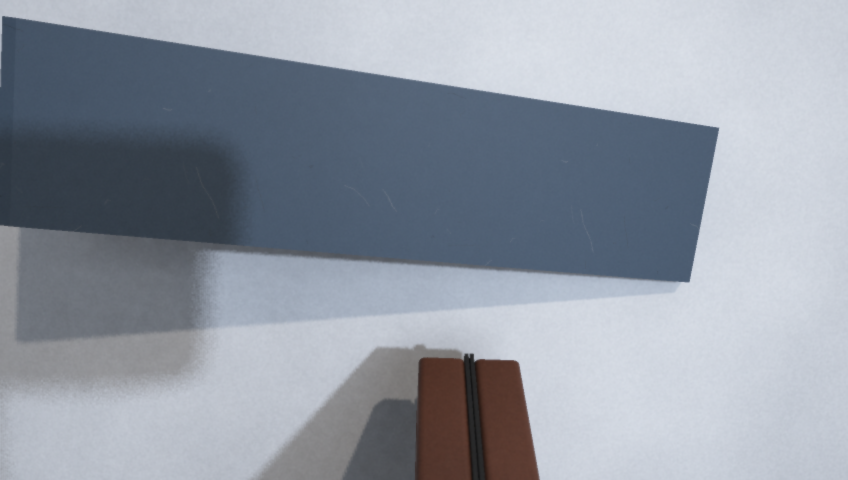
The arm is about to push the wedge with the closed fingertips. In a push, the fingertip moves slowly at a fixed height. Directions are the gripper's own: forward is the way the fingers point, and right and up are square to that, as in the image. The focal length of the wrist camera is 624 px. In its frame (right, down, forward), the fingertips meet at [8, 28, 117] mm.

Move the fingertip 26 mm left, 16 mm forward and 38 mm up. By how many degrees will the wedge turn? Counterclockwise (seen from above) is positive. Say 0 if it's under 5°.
10

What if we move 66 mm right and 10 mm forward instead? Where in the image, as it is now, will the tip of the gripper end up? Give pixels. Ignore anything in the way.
[788, 365]

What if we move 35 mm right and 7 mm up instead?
[658, 368]
